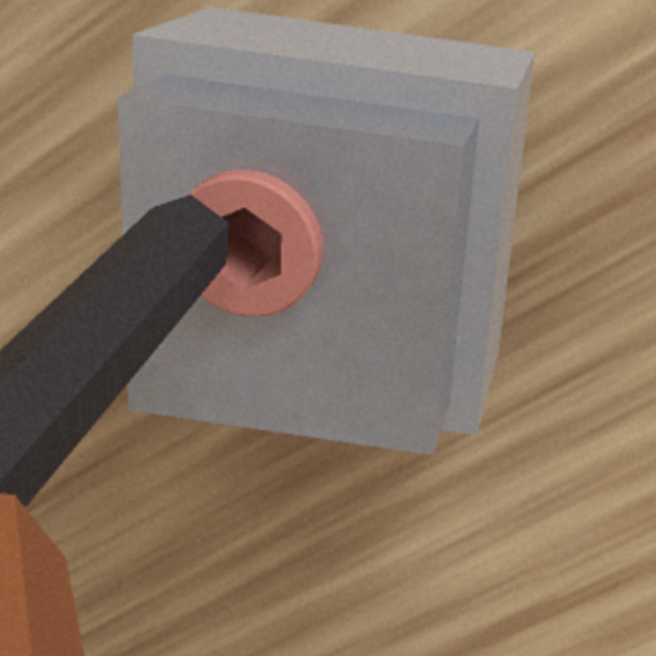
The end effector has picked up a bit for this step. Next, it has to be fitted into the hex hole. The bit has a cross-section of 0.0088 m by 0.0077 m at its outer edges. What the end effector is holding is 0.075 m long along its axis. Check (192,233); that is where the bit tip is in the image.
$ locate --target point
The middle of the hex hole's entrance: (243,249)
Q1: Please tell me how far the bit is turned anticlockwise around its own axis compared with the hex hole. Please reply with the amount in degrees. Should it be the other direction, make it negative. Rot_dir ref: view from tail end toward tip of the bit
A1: -3.4
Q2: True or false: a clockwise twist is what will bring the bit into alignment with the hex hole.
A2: False
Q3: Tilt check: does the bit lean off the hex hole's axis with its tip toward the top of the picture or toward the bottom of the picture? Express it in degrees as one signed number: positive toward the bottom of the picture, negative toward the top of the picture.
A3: -5.9
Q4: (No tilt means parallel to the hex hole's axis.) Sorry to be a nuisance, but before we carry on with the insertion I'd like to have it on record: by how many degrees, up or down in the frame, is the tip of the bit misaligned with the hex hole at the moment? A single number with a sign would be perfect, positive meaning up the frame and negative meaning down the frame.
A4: +5.9°
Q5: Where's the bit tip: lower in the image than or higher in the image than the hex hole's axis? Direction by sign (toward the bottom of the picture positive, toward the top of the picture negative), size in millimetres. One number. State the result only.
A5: -3.4
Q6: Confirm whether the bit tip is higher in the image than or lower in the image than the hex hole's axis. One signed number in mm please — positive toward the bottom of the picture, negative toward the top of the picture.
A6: -3.4
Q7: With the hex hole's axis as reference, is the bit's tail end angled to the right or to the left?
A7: Left
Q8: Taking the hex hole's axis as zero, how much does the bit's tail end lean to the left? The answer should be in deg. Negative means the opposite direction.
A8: 2.2
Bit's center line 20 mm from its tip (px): (103,327)
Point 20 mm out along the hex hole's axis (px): (174,320)
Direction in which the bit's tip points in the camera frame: [0.12, -0.51, 0.85]
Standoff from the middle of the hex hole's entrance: 5.4 mm
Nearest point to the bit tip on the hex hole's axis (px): (227,266)
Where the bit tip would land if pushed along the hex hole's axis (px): (210,217)
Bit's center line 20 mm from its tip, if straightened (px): (107,305)
